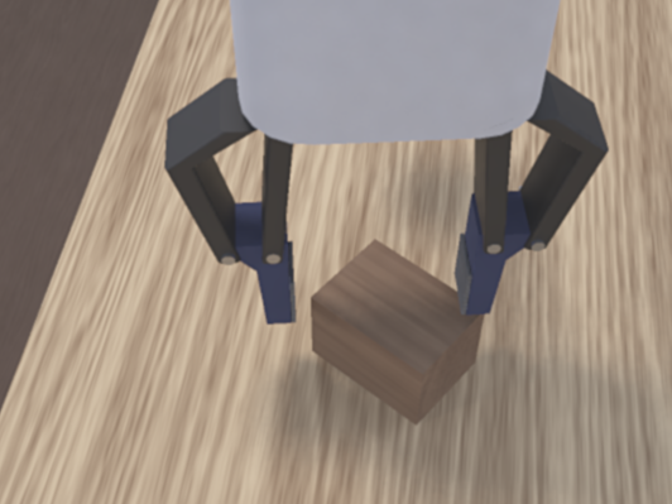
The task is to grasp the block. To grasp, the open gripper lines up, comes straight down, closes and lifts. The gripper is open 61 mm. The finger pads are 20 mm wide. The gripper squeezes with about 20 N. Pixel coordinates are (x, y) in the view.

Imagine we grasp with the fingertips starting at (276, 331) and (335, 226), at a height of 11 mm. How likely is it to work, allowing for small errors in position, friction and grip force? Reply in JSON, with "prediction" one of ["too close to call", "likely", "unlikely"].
{"prediction": "unlikely"}
